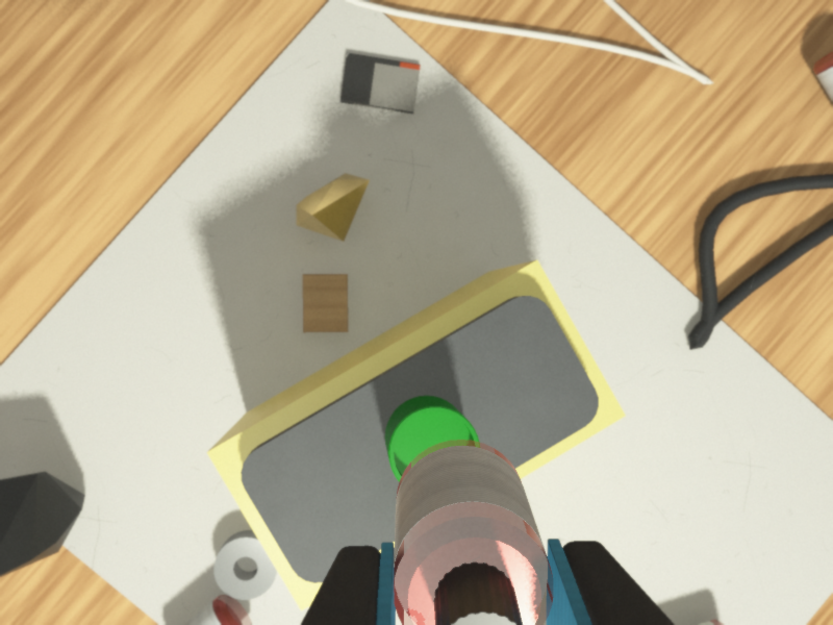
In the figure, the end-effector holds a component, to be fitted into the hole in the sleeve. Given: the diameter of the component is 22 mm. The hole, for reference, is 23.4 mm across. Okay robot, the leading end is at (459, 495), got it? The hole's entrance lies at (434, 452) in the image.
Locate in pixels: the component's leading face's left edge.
(407, 494)
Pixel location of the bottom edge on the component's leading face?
(458, 542)
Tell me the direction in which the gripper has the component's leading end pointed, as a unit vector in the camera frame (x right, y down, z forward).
[-0.01, -0.20, 0.98]
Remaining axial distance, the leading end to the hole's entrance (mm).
Hard to tell when looking along the axis: roughly 77 to 102 mm. A side view would settle it.
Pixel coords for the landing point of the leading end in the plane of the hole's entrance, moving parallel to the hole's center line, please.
(418, 421)
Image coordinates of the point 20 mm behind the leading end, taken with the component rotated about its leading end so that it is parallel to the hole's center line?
(476, 526)
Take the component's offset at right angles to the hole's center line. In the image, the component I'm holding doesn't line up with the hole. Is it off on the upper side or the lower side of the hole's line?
upper
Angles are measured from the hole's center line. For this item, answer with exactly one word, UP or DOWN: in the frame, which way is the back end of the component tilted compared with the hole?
DOWN
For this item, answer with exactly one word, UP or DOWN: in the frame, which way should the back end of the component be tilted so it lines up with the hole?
UP
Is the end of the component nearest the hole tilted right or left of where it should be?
right
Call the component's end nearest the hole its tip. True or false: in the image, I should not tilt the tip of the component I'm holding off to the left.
False
